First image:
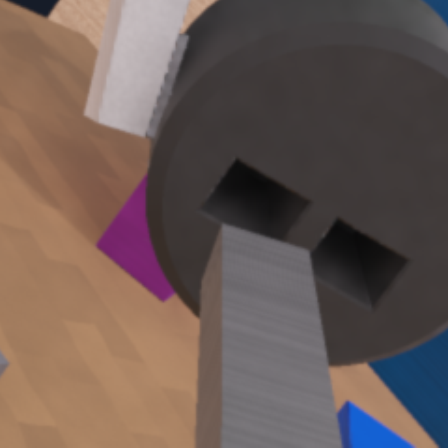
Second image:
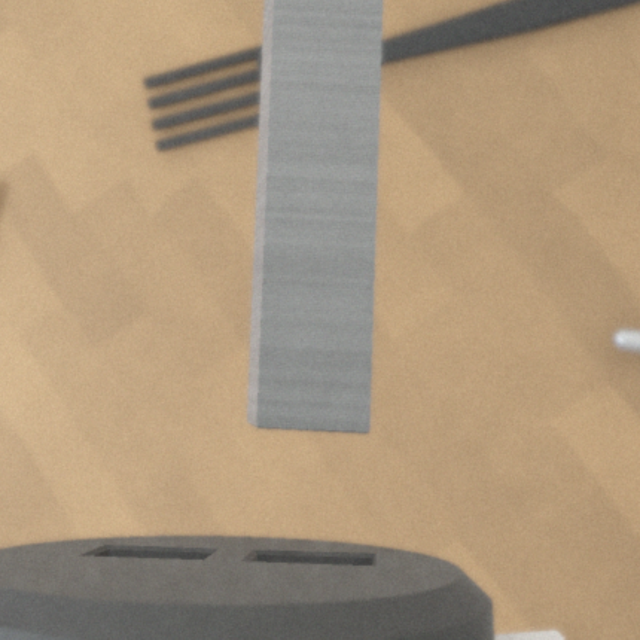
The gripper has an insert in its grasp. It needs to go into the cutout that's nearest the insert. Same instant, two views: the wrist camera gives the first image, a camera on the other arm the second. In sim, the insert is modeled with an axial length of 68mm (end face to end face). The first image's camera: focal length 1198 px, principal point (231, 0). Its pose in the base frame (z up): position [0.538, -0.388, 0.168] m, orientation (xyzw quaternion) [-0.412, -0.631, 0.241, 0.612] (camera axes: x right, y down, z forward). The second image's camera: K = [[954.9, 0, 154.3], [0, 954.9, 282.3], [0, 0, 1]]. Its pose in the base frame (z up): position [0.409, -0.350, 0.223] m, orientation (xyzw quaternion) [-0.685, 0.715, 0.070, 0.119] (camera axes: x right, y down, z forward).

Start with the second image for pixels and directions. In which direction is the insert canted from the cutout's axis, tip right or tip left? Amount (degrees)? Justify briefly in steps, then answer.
Tip at (305, 428)
30 mm back along its center line: (316, 142)
If it were straight, that would be at (300, 147)
The difference has a component of 16.0 px right
At about 9.47 px/mm, that's 16.0 / 9.47 = 1.7 mm
Its rear end leans asin(1.7 / 30) = 3° that way, so its tip points left
Final answer: left, 3°
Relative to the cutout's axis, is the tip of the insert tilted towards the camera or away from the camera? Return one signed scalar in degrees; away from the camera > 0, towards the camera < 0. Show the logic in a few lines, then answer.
If it were straight, the insert would be seen about 90° from end-on
It's seen about 87° from end-on
Its rear end leans 90 - 87 = 3° towards the camera, so its tip points away from the camera
Final answer: 3
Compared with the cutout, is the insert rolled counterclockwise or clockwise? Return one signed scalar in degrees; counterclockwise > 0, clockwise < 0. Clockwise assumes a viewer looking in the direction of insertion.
15
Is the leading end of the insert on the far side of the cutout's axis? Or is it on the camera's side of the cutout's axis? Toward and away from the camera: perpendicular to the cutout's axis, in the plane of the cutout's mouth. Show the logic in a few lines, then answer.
The second image: tip at (305, 428), cutout at (311, 557)
The first image: tip at (254, 265), cutout at (255, 207)
Let g be the gap along the axis, d the offset away from the second image's camera, and s the offset to the right in the second image
s ≈ -0.3 mm
In the second image it looks 12.8 mm out along the axis: 0.99 g + 0.12 d = 12.8
In the first image it looks 7.1 mm out along the axis: 0.45 g + 0.74 d - 0.5 s = 7.1
Solving: g = 12.7 mm, d = 1.7 mm
Final answer: far side
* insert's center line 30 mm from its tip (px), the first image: (262, 392)
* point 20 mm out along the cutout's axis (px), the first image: (262, 283)
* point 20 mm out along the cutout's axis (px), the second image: (307, 356)
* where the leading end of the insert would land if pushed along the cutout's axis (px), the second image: (308, 554)
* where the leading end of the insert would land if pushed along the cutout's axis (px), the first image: (250, 218)
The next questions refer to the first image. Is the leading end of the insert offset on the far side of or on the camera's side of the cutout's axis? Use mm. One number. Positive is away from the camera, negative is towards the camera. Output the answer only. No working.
1.6
